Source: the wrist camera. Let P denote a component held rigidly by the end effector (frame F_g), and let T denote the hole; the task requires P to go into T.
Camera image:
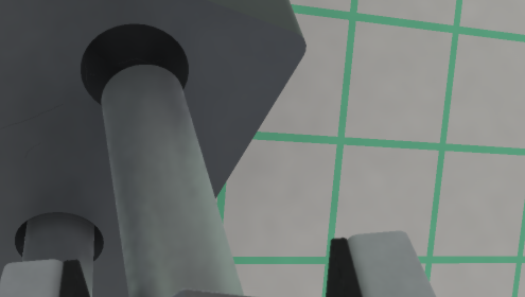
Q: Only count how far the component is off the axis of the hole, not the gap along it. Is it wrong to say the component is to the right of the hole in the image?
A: No

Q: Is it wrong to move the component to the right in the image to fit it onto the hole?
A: Yes

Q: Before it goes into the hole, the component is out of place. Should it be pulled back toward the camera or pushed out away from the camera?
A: Pulled back

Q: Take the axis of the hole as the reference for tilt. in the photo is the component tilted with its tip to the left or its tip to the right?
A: left

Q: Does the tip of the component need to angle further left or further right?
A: Further right

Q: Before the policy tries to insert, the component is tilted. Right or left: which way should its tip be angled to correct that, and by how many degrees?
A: Right, 6 degrees
